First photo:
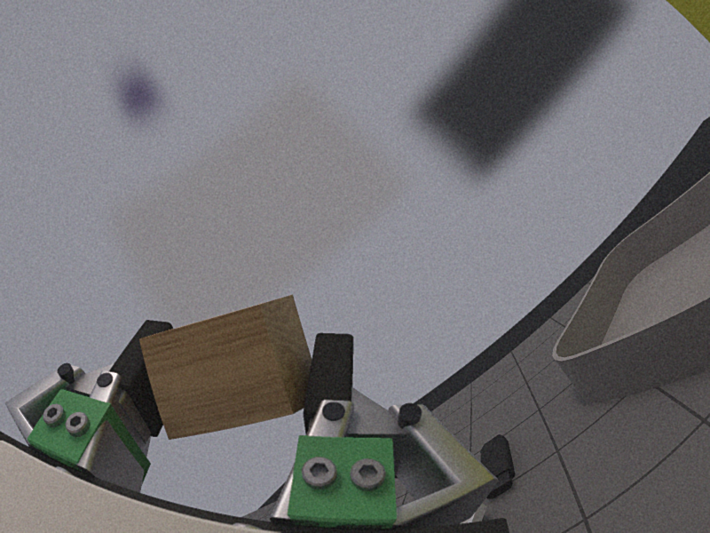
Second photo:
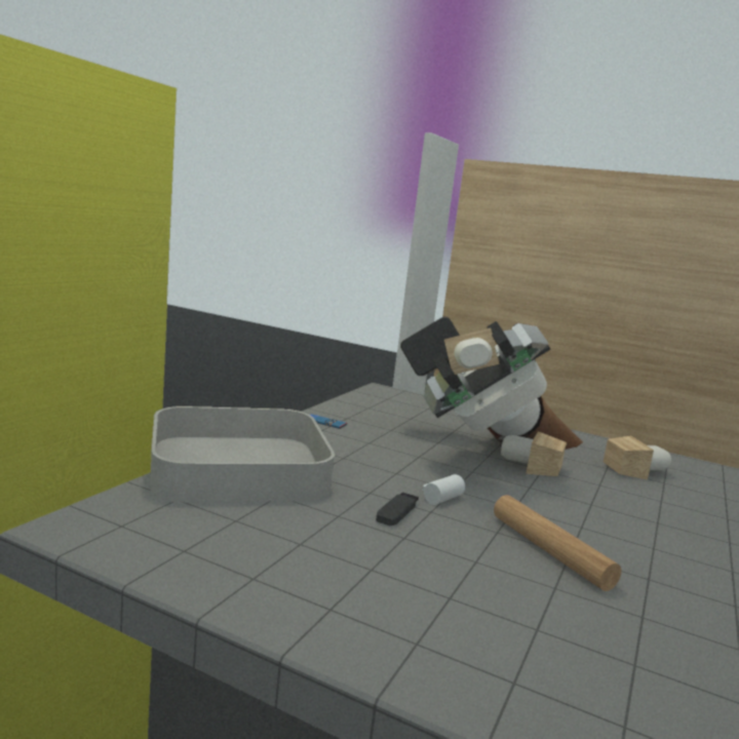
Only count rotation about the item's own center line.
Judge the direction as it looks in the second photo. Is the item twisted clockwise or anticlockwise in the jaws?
Clockwise
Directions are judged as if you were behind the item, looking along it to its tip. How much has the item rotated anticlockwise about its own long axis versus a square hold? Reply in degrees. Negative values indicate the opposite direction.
19
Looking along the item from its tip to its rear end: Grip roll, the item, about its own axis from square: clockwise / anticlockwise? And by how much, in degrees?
19 degrees clockwise
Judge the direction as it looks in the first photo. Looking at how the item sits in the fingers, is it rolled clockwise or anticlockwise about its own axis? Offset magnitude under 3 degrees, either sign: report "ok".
Anticlockwise
